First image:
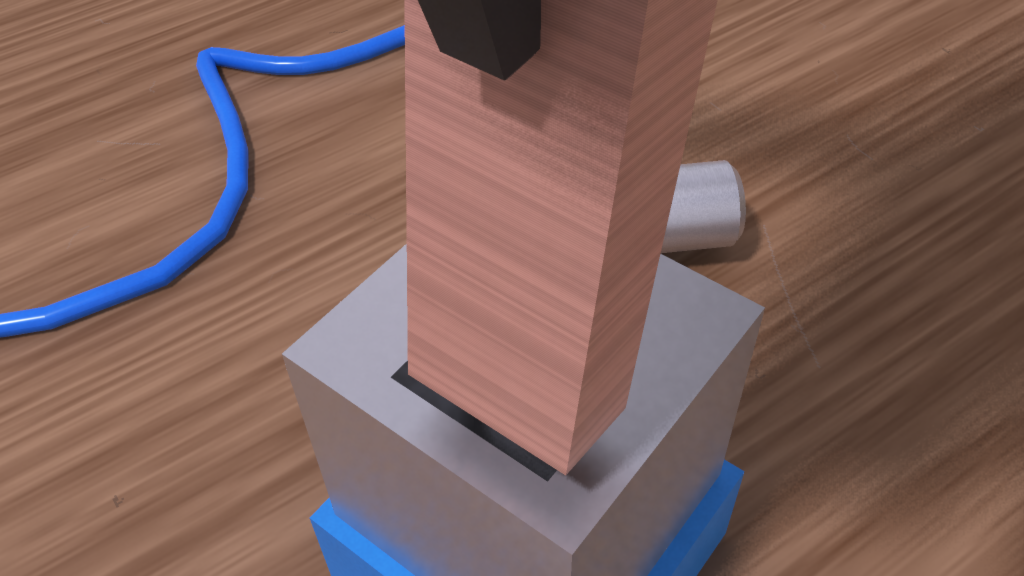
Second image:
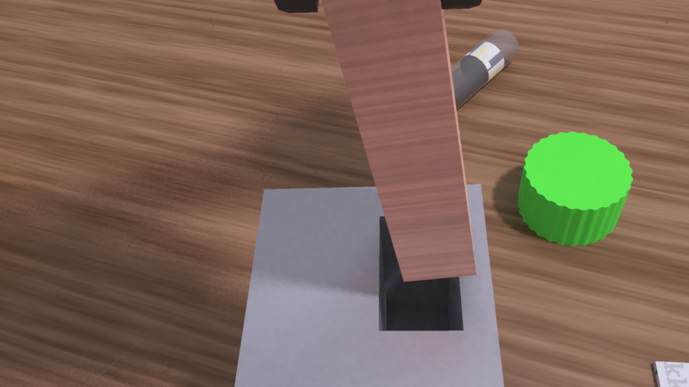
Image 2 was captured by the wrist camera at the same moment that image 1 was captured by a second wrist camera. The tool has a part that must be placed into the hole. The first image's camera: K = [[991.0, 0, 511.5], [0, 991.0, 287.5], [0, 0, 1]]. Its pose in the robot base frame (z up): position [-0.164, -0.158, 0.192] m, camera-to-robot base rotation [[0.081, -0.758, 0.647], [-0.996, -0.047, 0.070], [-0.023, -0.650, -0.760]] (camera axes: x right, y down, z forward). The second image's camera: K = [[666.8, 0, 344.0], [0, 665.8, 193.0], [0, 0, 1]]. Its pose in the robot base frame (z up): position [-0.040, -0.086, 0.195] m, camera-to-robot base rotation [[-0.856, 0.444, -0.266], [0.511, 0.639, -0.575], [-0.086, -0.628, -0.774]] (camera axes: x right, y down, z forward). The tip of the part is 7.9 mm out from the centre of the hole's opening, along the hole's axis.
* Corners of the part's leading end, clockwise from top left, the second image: (400, 182), (465, 174), (476, 275), (404, 282)
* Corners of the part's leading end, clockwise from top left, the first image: (407, 375), (472, 319), (625, 409), (565, 477)
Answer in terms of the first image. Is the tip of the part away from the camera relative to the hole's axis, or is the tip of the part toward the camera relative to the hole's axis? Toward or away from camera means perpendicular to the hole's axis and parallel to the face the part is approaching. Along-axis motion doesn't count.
Toward
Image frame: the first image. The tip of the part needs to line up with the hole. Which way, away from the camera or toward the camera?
Away
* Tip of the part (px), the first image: (515, 392)
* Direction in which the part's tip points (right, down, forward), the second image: [0.22, 0.62, 0.75]
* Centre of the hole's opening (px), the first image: (502, 387)
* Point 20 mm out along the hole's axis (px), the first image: (497, 298)
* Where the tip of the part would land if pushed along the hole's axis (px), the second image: (435, 247)
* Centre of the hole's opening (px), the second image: (418, 269)
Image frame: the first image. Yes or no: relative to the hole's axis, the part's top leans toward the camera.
No
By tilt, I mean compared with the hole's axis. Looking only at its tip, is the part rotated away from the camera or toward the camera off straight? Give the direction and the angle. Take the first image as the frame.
Toward the camera, 6°
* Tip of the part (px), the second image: (436, 225)
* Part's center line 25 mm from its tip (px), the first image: (530, 251)
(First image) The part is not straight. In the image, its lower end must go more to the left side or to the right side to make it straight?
right
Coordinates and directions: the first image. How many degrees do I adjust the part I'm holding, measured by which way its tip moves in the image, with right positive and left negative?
5°
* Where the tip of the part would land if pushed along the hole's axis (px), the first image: (516, 425)
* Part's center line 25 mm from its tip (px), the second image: (419, 142)
